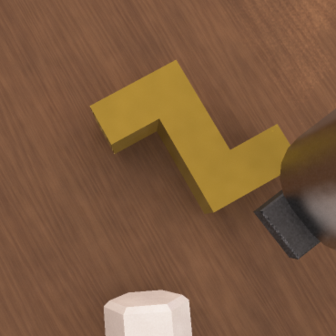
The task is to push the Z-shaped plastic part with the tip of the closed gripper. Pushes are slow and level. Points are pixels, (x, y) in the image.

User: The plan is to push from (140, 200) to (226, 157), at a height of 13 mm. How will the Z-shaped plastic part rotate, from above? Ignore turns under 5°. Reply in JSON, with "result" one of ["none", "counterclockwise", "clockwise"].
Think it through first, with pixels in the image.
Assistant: In the image, it goes mostly right.
The center of mass is at (190, 139).
The push's line passes below the center of mass.
Pushing right, below the center of mass, turns it counterclockwise.
Answer: {"result": "counterclockwise"}
